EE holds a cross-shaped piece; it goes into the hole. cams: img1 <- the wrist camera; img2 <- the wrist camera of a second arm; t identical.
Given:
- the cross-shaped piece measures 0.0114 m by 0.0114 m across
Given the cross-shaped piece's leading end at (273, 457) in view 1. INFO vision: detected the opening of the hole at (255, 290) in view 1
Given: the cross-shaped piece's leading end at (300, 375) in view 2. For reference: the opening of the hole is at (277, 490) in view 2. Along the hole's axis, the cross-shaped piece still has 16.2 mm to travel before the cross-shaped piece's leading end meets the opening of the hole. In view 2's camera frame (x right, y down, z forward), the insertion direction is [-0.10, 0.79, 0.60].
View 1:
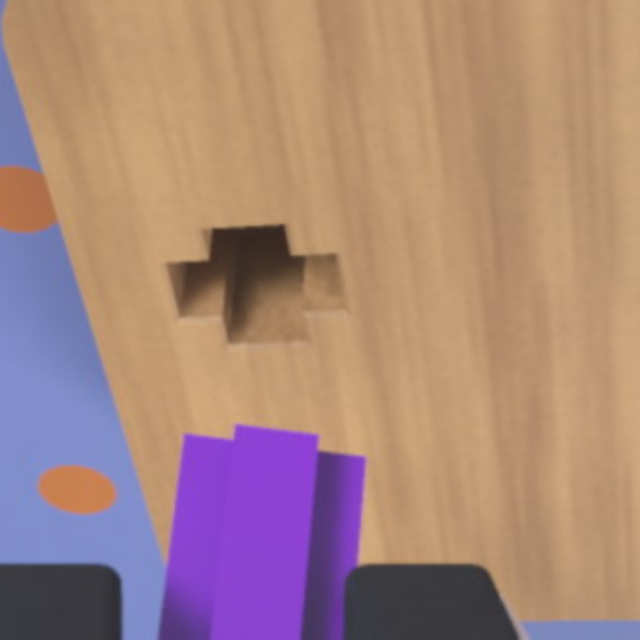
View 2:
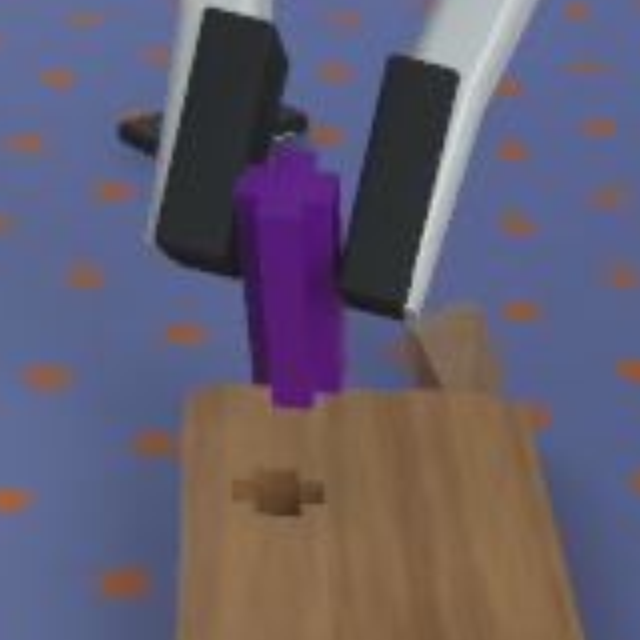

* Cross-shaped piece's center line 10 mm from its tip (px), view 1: (256, 615)
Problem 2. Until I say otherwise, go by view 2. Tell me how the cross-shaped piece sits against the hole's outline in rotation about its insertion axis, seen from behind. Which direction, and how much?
Clockwise, 12 degrees
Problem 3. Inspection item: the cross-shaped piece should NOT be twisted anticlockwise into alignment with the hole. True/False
False
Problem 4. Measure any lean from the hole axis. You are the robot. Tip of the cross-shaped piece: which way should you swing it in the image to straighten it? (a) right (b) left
b
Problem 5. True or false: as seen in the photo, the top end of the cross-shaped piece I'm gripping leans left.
True
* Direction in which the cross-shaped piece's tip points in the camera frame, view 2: [-0.03, 0.54, 0.84]
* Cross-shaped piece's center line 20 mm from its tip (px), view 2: (292, 260)
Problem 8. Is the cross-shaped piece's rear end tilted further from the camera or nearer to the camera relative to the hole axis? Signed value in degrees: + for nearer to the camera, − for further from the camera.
20
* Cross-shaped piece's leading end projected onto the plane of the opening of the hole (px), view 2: (295, 484)
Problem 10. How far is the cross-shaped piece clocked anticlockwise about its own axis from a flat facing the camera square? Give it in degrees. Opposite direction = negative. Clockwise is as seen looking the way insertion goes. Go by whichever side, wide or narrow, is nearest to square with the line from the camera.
-13
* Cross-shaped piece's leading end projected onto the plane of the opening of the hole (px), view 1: (285, 272)
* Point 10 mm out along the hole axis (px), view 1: (246, 399)
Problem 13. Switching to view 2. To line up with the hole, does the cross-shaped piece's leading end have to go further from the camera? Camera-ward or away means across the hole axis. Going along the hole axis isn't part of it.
No
